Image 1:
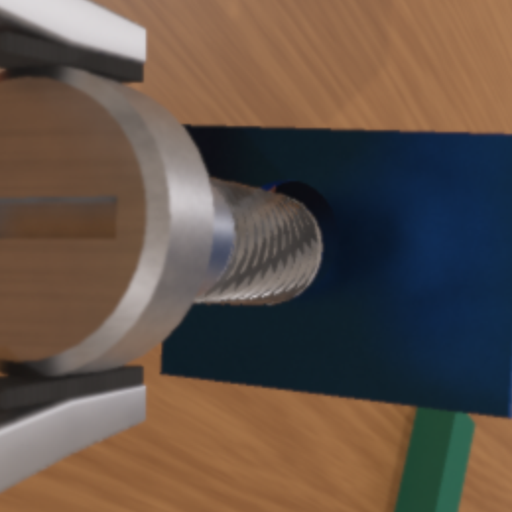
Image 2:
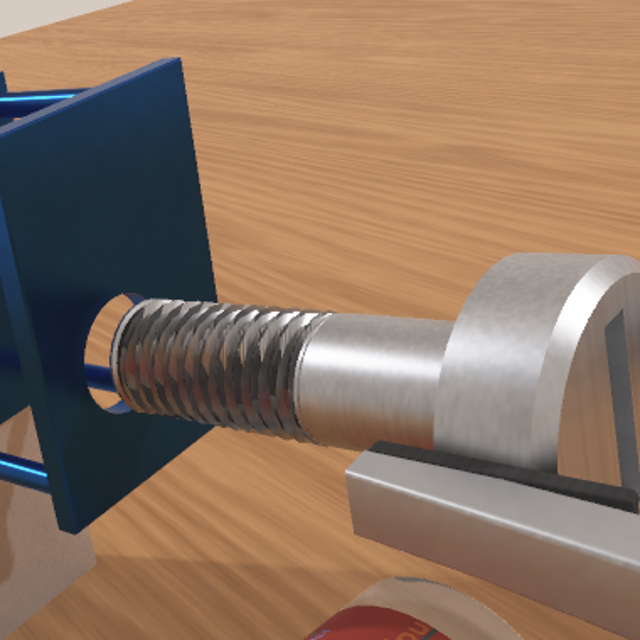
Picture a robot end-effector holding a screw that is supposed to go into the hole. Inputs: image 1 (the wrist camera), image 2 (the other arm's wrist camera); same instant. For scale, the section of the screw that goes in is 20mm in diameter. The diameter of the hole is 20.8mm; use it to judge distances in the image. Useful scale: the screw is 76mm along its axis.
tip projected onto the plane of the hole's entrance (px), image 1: [281, 248]
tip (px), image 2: [147, 355]
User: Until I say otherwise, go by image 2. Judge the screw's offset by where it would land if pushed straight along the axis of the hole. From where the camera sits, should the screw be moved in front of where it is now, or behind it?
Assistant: in front
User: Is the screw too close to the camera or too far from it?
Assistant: Too far
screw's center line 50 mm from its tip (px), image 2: [421, 390]
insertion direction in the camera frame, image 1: [0.41, 0.00, 0.91]
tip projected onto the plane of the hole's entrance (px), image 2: [133, 352]
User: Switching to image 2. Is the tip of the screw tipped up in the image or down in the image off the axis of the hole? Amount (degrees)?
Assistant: down, 1°
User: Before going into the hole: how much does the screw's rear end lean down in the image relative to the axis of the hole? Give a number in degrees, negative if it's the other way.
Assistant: -1
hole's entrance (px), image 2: [125, 353]
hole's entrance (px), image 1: [285, 237]
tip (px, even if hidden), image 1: [273, 248]
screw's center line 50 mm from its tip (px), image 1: [130, 231]
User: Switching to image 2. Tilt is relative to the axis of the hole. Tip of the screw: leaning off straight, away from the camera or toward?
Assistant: Away
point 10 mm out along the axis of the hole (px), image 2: [172, 361]
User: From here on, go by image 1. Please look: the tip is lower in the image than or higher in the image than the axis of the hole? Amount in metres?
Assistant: lower, 0.0021 m
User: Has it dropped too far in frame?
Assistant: Yes
